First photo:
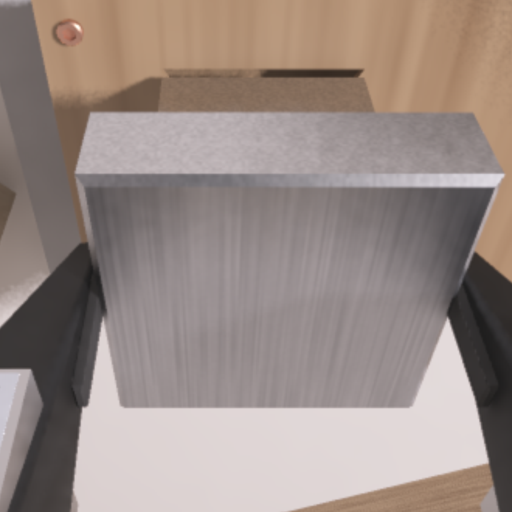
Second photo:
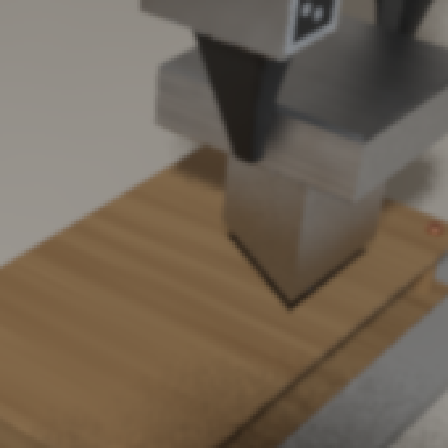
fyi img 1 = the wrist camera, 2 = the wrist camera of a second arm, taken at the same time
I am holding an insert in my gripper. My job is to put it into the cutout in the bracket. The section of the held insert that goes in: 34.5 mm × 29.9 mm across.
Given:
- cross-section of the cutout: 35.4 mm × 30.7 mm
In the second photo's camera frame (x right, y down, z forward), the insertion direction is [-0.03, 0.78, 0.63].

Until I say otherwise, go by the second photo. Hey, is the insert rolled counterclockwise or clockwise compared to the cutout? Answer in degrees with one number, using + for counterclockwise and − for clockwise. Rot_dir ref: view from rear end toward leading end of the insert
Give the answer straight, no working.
0

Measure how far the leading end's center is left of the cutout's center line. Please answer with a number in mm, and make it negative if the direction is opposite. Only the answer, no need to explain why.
0.0

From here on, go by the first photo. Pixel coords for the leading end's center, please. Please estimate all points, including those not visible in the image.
(260, 126)

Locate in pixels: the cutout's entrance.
(259, 119)

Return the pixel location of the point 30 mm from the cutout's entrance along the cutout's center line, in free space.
(269, 230)

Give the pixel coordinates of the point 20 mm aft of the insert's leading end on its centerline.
(266, 198)

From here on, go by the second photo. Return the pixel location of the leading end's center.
(295, 250)

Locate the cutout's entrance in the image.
(294, 259)

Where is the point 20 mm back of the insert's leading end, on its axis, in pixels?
(307, 169)

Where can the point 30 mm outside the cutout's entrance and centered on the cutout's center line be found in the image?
(312, 136)

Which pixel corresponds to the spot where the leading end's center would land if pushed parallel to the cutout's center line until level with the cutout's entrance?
(294, 259)

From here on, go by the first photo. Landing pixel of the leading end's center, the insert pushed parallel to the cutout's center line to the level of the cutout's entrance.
(259, 119)
